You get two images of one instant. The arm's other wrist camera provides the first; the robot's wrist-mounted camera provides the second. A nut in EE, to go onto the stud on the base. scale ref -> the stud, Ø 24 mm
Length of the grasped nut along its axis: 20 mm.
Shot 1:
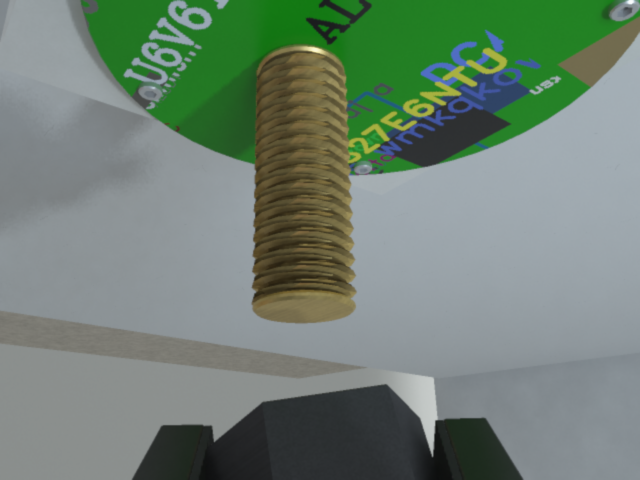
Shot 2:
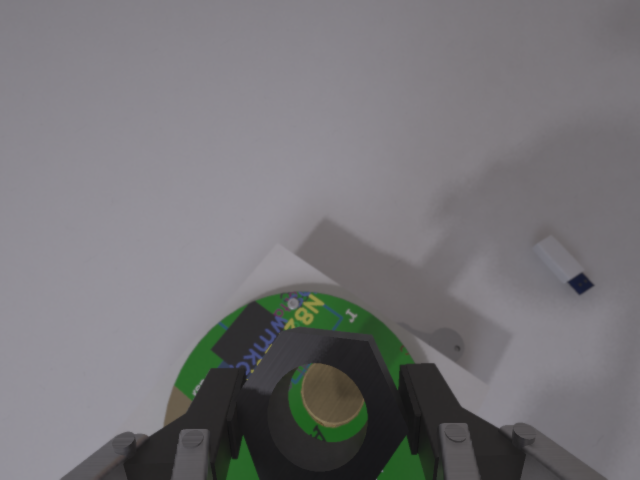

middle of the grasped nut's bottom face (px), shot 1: (314, 433)
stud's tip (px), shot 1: (304, 312)
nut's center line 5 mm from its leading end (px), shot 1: (319, 458)
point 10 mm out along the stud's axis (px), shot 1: (304, 357)
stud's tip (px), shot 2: (333, 389)
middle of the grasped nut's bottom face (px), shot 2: (329, 396)
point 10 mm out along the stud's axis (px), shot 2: (334, 386)
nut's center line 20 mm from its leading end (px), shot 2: (316, 415)
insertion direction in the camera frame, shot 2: [0.01, 0.44, 0.90]
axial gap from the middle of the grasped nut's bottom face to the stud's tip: 25.8 mm
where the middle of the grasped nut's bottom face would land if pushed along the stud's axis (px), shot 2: (328, 402)
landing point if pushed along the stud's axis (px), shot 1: (312, 306)
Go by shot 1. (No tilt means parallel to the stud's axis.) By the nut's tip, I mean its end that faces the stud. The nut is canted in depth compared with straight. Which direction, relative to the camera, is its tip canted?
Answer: Away from the camera
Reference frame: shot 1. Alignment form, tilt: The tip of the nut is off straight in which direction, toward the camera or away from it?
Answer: The tip is off straight by 17° away from the camera.
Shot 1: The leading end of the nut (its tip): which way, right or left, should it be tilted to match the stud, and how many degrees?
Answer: Right, 10°
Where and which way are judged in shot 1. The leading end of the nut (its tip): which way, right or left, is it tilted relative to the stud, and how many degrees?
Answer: Left, 10°
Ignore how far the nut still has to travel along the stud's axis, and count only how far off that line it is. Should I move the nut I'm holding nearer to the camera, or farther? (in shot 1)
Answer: I should move it farther.
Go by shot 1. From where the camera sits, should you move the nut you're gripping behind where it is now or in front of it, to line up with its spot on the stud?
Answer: Behind
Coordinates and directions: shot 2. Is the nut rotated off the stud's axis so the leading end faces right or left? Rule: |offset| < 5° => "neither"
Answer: right
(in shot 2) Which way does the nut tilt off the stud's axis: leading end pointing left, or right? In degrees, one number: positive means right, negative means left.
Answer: +10
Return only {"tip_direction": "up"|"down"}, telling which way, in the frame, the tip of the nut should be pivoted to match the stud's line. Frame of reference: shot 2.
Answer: {"tip_direction": "down"}
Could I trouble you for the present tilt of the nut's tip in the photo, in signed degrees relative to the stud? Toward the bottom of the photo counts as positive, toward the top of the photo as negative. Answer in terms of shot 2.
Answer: -17°
